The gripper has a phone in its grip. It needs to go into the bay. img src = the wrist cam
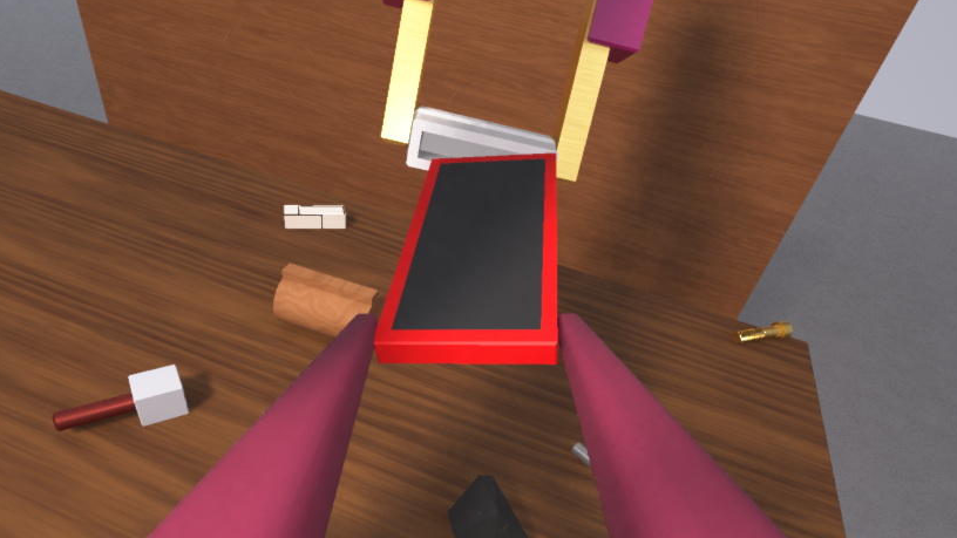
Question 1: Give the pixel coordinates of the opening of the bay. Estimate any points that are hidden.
(482, 158)

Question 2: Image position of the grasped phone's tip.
(494, 164)

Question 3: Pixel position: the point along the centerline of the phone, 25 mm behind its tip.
(488, 198)

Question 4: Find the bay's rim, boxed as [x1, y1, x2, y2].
[417, 130, 547, 185]

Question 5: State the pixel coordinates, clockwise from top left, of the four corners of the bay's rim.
(422, 130), (547, 159), (540, 185), (417, 158)

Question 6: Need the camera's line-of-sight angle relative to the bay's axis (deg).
11 degrees

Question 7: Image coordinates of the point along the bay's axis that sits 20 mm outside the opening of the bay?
(483, 170)

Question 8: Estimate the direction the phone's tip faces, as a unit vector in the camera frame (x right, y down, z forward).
[0.11, -0.69, 0.72]

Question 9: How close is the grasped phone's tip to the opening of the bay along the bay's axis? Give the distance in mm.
Unclear from nearly end-on: probably 0 to 20 mm. A side view would help.

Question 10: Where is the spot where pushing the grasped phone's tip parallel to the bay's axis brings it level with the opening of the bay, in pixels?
(493, 162)

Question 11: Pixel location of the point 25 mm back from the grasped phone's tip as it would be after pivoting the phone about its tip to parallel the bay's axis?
(496, 180)

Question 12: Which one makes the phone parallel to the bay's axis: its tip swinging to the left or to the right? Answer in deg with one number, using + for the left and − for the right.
6

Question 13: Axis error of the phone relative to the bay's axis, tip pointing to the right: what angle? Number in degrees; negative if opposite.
6

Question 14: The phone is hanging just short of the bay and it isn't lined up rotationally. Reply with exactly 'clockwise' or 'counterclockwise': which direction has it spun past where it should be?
counterclockwise

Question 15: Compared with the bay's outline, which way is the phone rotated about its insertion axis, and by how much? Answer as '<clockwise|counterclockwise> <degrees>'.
counterclockwise 18

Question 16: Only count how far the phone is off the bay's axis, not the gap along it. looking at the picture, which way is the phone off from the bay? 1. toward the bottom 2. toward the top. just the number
1

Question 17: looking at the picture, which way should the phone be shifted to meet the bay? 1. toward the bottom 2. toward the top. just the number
2

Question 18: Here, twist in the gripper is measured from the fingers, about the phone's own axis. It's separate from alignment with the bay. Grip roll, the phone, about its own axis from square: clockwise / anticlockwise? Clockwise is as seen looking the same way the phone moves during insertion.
Anticlockwise

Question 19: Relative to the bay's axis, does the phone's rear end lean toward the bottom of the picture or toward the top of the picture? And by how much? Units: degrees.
Down, 16 degrees

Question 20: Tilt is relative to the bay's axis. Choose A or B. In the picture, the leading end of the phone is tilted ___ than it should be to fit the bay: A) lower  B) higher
B

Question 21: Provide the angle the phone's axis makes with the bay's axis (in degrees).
17 degrees
